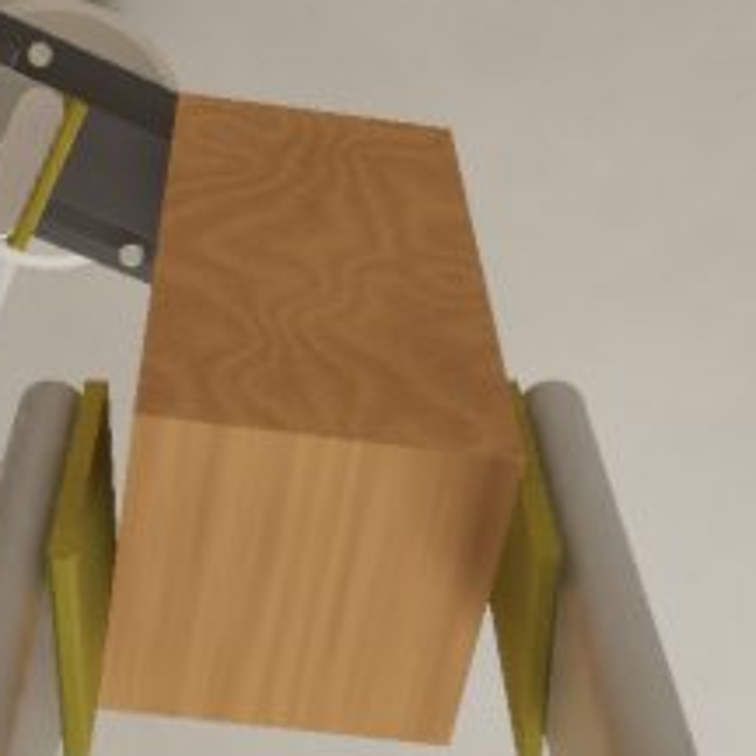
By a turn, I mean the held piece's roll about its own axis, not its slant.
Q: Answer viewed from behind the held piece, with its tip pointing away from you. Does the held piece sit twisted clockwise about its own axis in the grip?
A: Yes
